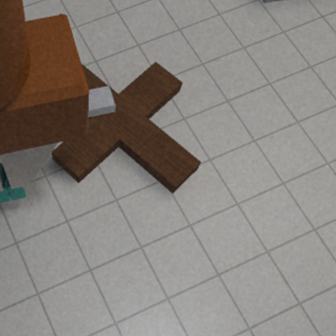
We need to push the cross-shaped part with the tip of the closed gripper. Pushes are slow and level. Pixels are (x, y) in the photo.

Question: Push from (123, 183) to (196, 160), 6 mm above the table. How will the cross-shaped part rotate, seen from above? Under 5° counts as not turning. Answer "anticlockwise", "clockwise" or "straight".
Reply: anticlockwise
